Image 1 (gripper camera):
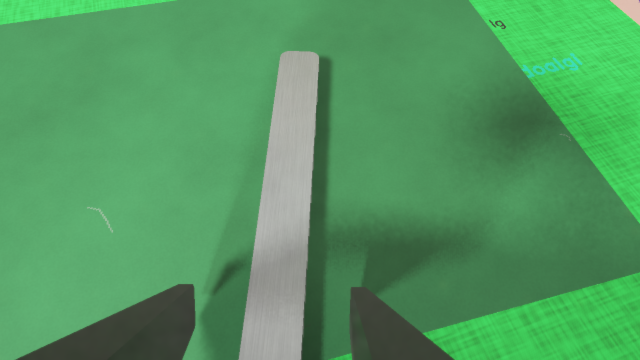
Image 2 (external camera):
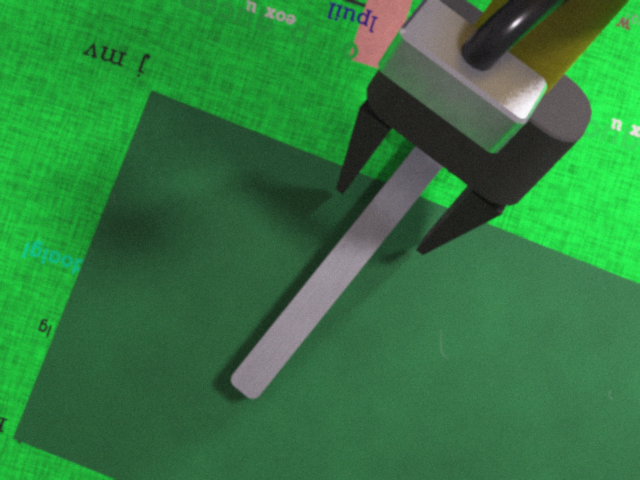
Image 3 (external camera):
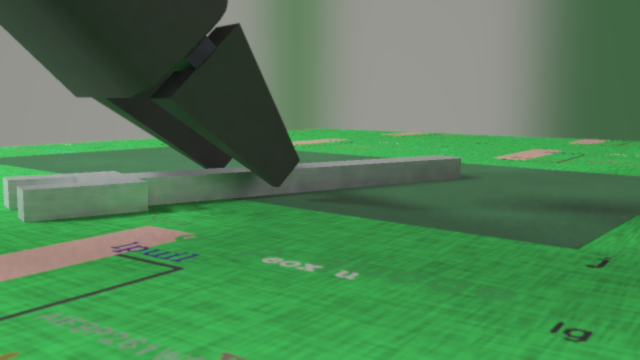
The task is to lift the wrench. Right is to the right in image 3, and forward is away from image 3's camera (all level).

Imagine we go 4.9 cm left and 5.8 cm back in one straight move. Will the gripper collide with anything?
Yes.
